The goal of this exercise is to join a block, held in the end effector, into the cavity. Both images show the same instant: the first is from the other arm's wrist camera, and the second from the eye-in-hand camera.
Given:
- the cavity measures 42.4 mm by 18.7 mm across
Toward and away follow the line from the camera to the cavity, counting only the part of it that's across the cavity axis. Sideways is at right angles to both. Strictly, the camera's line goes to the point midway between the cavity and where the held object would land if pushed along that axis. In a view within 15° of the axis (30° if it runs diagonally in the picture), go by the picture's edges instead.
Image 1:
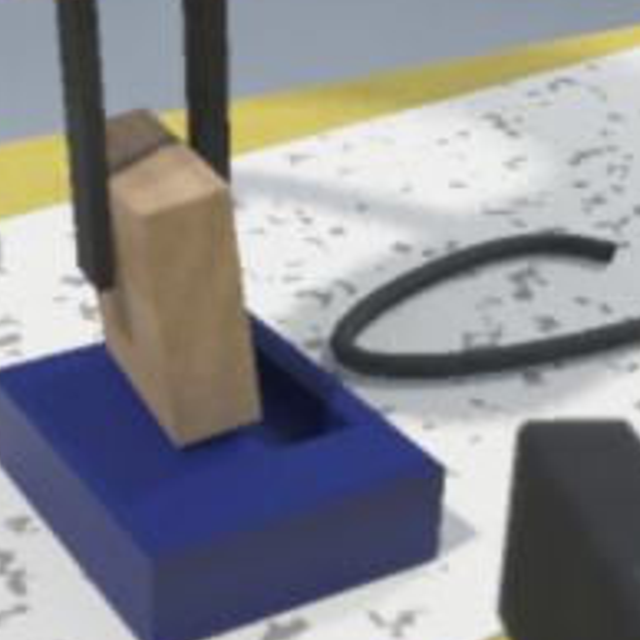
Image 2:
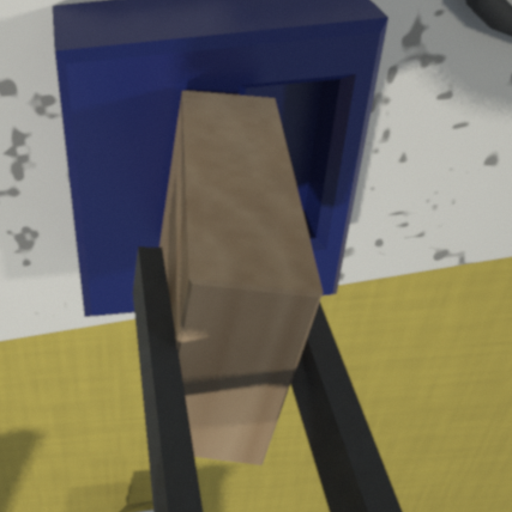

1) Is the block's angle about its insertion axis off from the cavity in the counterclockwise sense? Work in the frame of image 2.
No.
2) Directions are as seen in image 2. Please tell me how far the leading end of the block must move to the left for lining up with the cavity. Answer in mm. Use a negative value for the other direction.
-14.3
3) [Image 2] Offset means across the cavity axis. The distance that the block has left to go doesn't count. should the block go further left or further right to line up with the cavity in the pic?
further right
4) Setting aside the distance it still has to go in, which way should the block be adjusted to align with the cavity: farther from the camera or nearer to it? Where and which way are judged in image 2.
Farther
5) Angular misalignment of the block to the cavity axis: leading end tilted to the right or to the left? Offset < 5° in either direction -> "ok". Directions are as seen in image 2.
right
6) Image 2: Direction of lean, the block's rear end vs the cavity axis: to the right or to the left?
left
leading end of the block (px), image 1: (180,382)
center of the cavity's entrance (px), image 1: (259,383)
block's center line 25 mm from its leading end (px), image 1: (162,275)
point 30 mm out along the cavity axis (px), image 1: (264,249)
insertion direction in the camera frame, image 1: [0.02, 0.86, 0.51]
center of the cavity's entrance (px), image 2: (286,174)
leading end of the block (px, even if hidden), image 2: (211,178)
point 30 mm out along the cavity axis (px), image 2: (337,275)
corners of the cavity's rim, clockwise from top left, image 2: (248,93), (344,83), (319,244), (237,251)
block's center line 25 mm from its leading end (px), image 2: (219,262)
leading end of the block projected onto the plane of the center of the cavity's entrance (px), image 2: (208,169)
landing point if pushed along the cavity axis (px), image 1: (180,395)
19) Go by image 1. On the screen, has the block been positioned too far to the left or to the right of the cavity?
It has been positioned too far to the left.
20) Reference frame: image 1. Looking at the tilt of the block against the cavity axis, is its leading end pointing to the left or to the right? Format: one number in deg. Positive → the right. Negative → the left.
8
